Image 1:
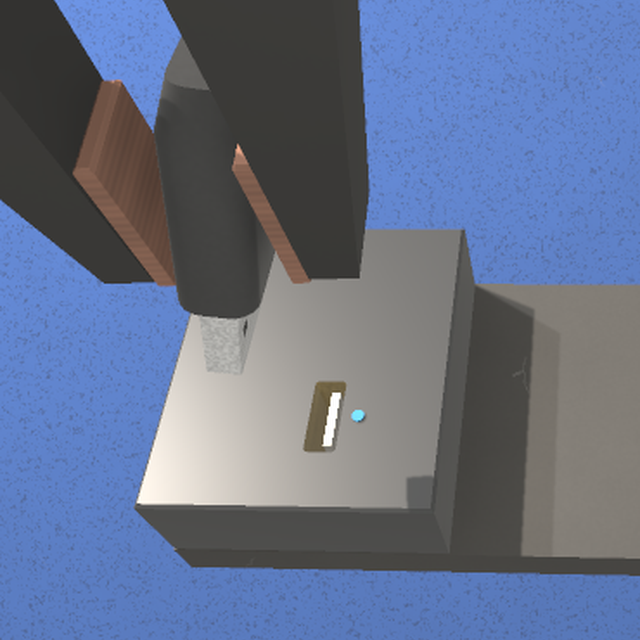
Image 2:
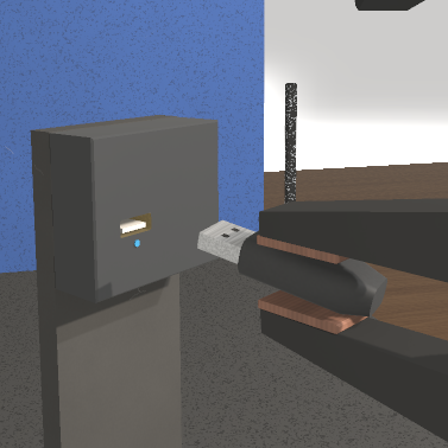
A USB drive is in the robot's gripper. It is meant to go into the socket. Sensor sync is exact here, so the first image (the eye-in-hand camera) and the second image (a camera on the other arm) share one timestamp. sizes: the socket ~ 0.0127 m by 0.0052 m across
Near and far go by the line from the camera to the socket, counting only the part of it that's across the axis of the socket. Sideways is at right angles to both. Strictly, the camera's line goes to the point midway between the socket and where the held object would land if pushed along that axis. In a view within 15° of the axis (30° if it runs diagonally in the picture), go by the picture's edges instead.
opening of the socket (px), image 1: [325, 416]
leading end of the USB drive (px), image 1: [234, 339]
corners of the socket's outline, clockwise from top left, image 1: [316, 381], [347, 381], [334, 452], [302, 451]
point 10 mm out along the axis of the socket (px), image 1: [310, 386]
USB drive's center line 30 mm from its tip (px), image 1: [218, 162]
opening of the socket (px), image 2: [136, 225]
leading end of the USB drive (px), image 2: [209, 233]
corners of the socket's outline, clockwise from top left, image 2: [120, 220], [151, 212], [151, 229], [120, 238]
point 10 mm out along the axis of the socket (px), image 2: [161, 231]
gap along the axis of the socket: 31.4 mm
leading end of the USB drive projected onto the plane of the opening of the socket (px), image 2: [123, 214]
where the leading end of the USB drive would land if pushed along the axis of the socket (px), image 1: [295, 442]
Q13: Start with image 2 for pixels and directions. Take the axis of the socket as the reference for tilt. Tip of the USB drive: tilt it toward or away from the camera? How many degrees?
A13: Away, 14°
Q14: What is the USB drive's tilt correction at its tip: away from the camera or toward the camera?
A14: The tip needs 14° away from the camera.
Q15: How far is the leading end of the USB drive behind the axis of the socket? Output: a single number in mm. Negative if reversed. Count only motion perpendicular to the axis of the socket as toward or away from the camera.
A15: -5.9
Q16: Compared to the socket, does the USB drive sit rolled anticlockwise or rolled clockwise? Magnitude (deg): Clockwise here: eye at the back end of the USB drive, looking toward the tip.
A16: anticlockwise, 2°
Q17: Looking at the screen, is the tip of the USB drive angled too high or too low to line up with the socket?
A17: Too high
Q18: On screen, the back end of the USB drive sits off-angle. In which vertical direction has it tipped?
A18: Down
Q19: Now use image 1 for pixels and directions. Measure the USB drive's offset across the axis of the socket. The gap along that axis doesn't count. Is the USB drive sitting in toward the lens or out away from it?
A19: in
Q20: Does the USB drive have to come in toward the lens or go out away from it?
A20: out
